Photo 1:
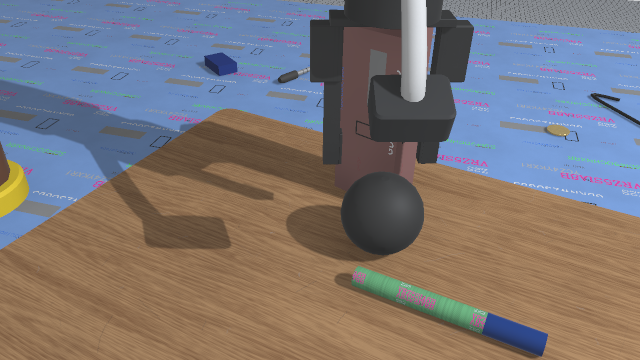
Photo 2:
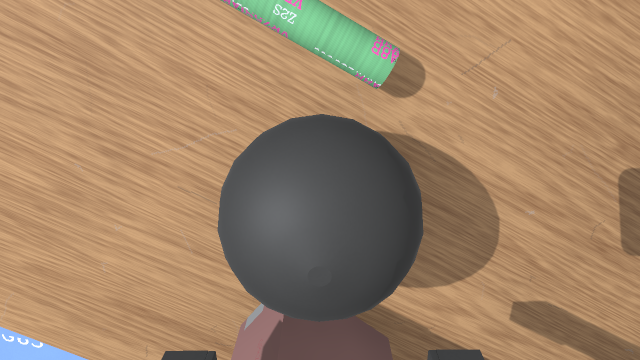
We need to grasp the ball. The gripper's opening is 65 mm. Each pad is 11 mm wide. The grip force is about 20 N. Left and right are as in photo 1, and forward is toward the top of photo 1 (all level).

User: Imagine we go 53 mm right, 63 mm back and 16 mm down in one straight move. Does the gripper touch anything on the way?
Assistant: Yes
